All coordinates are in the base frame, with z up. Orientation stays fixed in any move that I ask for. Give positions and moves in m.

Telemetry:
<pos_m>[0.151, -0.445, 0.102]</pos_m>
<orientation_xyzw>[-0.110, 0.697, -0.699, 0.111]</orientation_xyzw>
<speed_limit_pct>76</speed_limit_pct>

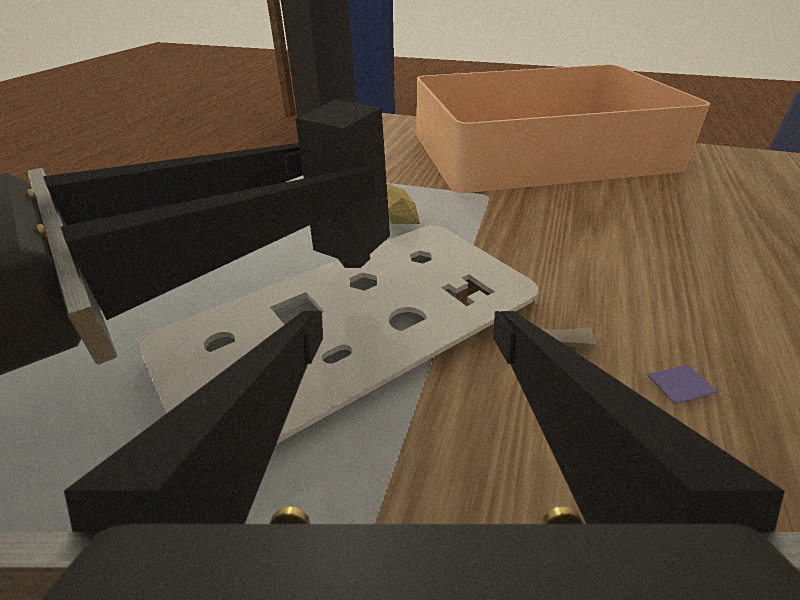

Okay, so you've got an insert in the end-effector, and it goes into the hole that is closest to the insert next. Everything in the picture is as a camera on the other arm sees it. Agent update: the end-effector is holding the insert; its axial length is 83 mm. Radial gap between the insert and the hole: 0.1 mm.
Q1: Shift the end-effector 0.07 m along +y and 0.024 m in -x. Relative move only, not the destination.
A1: [-0.024, 0.070, 0.000]
